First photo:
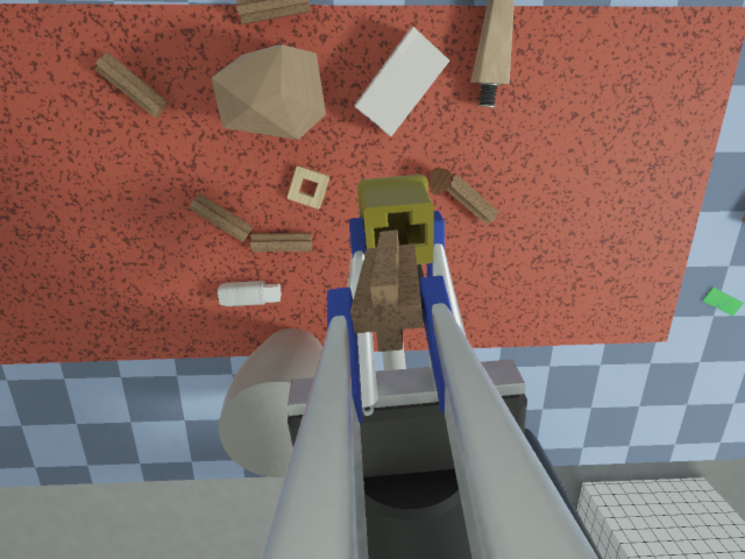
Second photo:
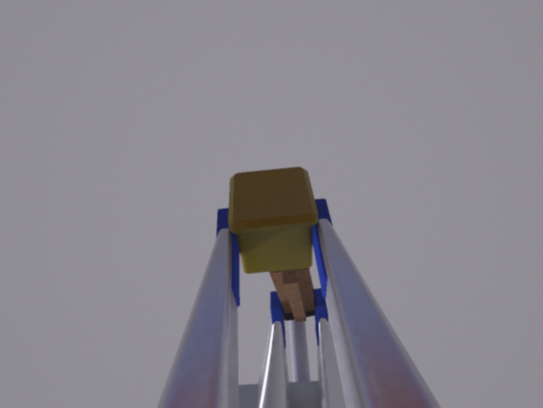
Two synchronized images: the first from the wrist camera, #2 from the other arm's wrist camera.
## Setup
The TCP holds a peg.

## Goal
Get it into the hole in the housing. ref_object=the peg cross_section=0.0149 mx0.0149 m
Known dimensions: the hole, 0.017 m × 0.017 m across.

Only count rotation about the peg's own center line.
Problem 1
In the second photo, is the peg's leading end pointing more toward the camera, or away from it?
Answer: toward
